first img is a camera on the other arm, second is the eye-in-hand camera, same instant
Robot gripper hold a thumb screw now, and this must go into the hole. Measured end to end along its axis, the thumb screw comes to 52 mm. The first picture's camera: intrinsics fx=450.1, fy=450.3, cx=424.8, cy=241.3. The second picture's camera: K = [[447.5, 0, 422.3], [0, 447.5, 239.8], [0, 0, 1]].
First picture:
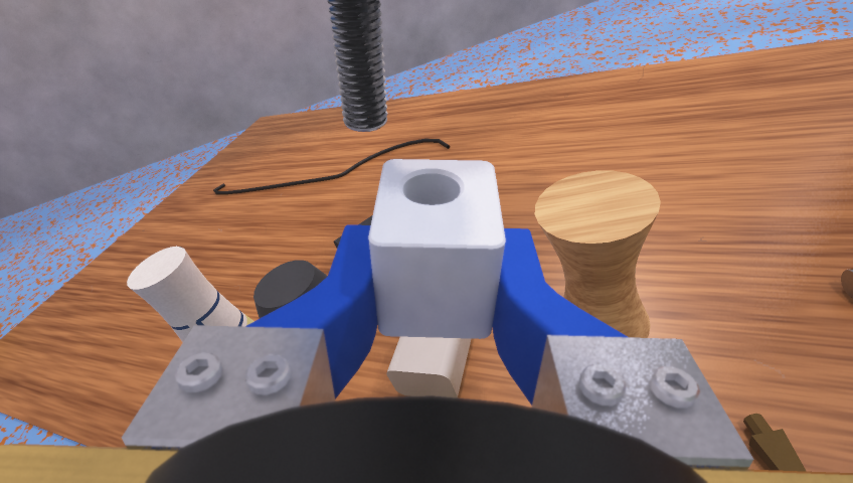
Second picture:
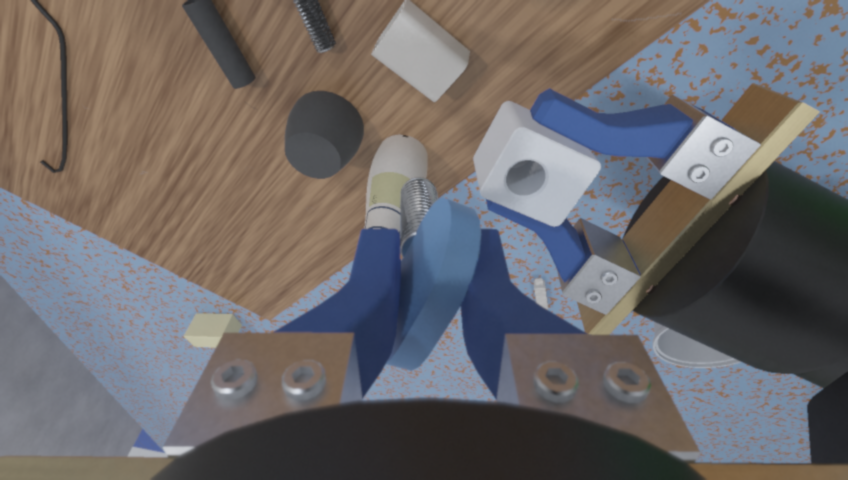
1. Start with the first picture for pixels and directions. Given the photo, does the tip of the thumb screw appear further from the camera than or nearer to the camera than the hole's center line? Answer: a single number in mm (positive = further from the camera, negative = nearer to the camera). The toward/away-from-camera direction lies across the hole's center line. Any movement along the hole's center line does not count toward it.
+26.0
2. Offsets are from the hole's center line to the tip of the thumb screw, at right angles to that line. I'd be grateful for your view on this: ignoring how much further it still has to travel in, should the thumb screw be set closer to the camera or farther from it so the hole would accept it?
closer
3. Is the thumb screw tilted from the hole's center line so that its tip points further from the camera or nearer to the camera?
further
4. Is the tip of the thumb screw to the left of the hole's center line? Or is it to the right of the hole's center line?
left
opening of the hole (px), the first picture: (431, 185)
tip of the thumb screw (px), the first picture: (365, 121)
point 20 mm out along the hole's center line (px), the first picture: (432, 75)
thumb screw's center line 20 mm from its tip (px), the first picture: (356, 27)
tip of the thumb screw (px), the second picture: (418, 192)
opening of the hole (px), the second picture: (526, 179)
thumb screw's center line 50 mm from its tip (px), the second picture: (426, 326)
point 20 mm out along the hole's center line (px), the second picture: (541, 217)
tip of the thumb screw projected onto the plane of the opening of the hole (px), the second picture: (418, 192)
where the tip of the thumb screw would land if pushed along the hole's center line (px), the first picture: (366, 123)
